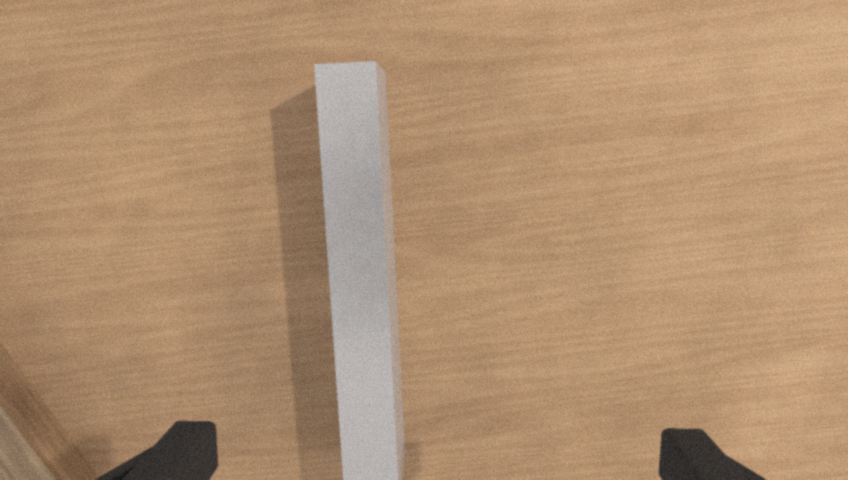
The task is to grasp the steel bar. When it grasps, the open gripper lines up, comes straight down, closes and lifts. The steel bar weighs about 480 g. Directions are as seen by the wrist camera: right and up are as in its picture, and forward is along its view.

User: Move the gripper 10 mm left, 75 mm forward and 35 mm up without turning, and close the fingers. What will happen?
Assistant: It's held firmly, and lifts cleanly.
